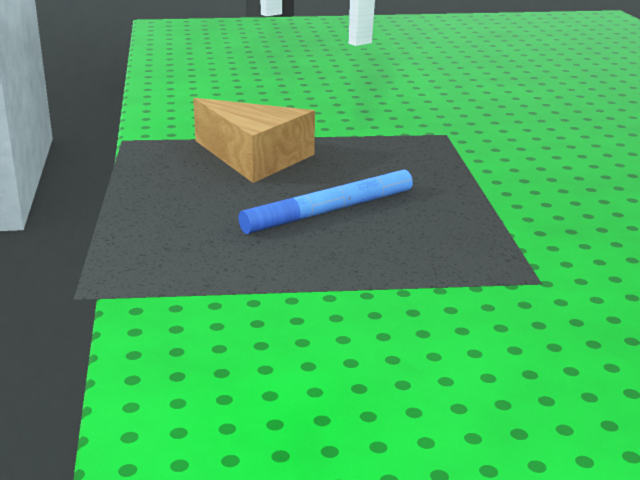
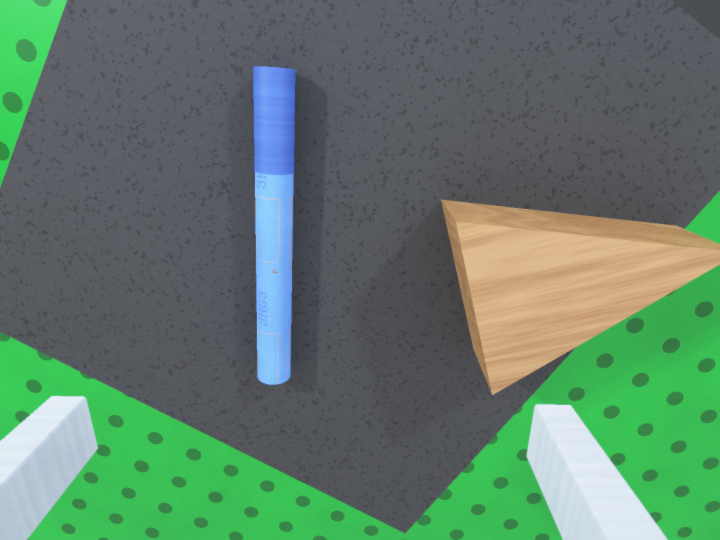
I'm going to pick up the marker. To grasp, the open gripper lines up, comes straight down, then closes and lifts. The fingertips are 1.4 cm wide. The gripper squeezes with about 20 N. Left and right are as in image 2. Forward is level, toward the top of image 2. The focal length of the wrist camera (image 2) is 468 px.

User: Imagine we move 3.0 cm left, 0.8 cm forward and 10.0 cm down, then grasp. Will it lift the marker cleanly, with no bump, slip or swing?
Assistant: No
